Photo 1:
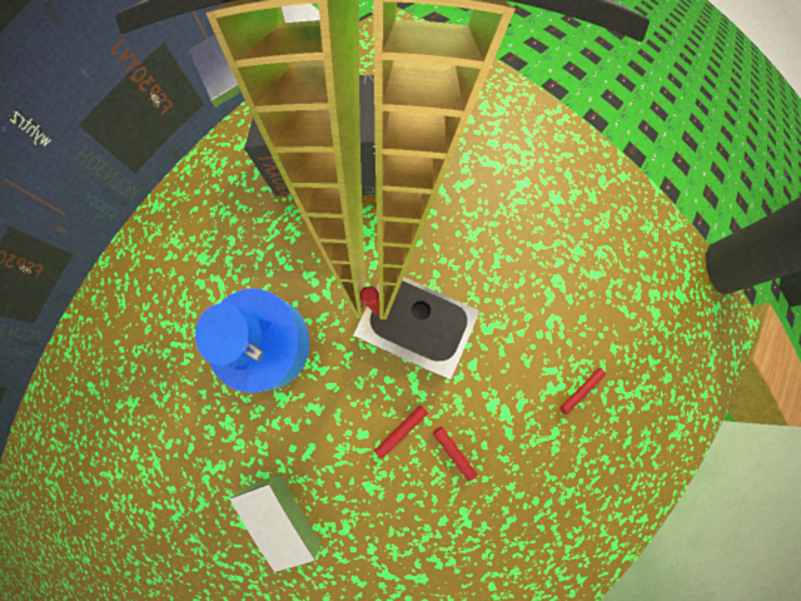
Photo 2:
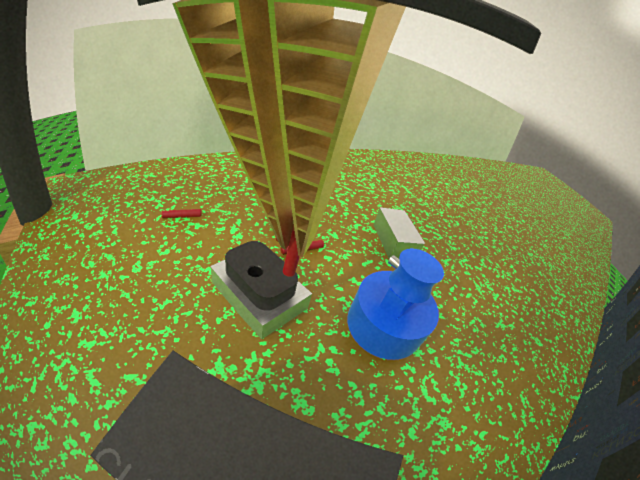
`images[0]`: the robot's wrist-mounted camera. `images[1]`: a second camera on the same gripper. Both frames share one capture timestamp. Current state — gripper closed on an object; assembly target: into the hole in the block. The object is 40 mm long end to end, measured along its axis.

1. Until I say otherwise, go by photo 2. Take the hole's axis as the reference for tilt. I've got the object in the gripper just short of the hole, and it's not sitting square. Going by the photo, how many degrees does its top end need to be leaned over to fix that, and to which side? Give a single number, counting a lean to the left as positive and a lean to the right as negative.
3°

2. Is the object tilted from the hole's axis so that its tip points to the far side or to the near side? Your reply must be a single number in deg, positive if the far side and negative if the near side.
-2

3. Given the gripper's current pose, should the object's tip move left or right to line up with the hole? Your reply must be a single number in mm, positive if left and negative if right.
21.0

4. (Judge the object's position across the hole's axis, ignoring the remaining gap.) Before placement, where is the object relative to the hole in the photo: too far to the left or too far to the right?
It's too far to the right.

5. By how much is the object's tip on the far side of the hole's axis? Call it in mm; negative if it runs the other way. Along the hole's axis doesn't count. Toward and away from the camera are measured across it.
-8.1

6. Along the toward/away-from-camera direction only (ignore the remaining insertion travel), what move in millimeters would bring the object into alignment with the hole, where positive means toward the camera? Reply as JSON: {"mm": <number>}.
{"mm": -8.1}
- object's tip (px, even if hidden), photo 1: (378, 306)
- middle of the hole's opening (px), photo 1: (421, 309)
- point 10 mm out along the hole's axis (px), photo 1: (422, 306)
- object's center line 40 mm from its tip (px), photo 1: (369, 295)
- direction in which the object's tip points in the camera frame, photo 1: [0.03, 0.14, 0.99]
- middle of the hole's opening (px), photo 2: (255, 271)
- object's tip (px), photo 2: (288, 273)
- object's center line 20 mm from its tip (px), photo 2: (295, 247)
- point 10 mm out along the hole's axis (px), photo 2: (255, 259)
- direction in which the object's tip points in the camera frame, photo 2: [-0.25, 0.78, 0.57]
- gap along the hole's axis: 10.1 mm
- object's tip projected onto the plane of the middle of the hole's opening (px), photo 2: (286, 284)
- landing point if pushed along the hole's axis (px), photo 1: (379, 310)

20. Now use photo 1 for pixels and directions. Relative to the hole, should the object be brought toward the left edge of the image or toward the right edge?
It should be brought toward the right edge.
